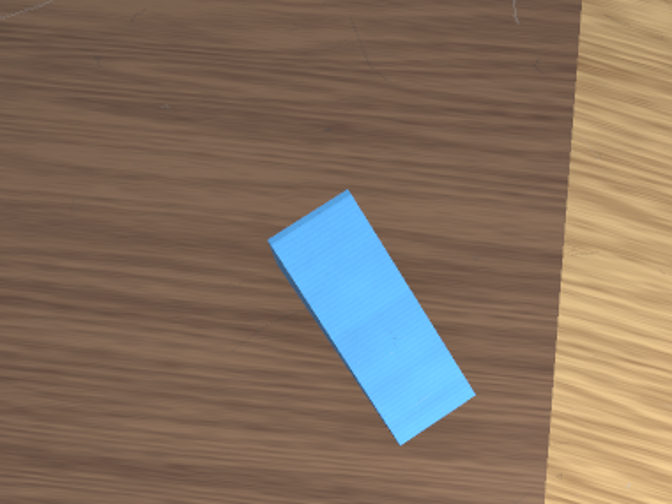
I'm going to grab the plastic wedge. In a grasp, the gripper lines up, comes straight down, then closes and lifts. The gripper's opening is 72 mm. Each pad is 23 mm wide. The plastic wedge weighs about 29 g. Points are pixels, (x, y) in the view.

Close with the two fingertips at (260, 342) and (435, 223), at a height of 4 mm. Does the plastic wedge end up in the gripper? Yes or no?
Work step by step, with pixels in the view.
Way in: clear.
The fingers overlap it by 18 mm from their tips.
Width at the pads: 30 mm
Once gripped, the pads press on it head-on.
Weight: about 29 g
Center of mass: (357, 299), 8 mm horizontally from the middle of where it's gripped
The pads can hold that.
Answer: Yes
